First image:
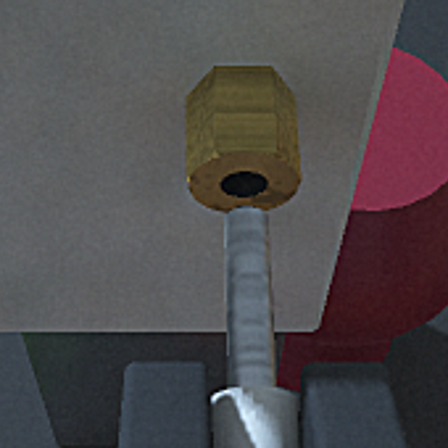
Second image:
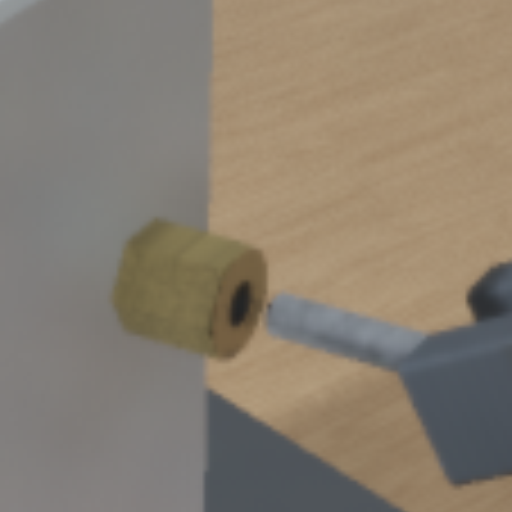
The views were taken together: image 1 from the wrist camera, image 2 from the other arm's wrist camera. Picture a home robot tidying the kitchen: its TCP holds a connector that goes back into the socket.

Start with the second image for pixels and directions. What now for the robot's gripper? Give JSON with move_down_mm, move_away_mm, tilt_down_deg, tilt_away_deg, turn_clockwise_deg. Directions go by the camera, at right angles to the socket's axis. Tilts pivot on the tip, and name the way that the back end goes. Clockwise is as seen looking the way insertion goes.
{"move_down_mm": 0.1, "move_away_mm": -0.1, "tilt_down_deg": 0, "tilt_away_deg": 0, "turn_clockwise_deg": 0}
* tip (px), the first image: x=245, y=213
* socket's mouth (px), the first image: x=244, y=184
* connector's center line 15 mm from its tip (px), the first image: x=251, y=367
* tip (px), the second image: x=271, y=312
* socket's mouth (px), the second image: x=240, y=304
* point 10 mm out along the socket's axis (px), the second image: x=341, y=333
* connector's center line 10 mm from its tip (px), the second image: x=374, y=342
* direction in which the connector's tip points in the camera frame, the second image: [-0.89, -0.28, 0.35]
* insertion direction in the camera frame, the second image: [-0.89, -0.28, 0.35]
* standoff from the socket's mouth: 3 mm
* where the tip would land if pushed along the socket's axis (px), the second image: x=240, y=303
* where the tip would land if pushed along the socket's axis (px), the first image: x=244, y=184
